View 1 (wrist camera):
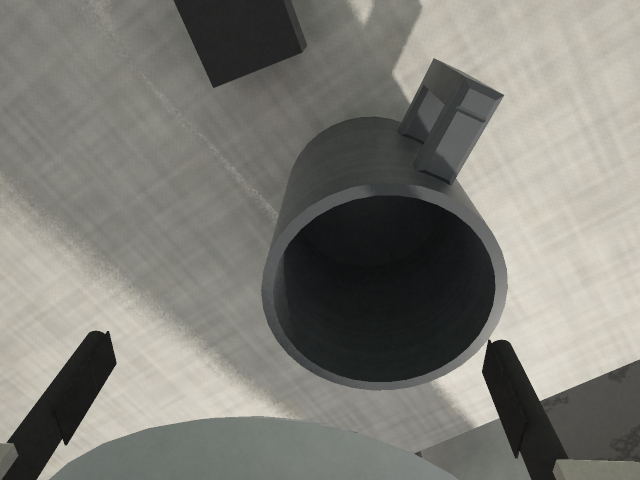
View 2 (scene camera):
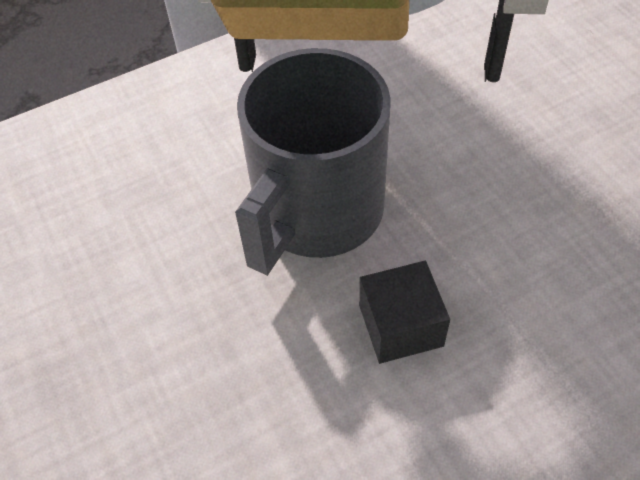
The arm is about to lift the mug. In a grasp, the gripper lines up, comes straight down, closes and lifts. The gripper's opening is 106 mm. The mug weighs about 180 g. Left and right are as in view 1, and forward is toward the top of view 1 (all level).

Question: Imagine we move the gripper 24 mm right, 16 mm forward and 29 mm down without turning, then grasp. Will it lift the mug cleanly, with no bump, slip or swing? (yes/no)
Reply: yes

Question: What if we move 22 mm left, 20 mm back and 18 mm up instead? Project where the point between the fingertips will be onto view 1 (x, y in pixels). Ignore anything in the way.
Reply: (212, 451)

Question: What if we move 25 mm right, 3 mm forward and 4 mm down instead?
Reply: (385, 334)

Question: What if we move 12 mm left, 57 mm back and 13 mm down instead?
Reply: (269, 450)

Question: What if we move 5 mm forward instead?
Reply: (296, 337)

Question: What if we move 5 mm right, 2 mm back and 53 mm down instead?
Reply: (321, 266)

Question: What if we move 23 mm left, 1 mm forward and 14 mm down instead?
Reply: (225, 317)

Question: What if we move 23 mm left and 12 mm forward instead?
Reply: (214, 316)
